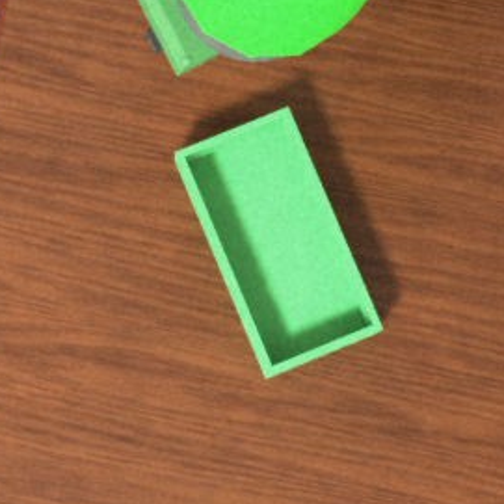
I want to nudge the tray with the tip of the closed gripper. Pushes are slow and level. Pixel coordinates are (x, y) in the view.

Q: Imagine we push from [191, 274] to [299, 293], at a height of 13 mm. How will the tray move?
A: It slides, and turns counterclockwise by about 30° (seen from above).
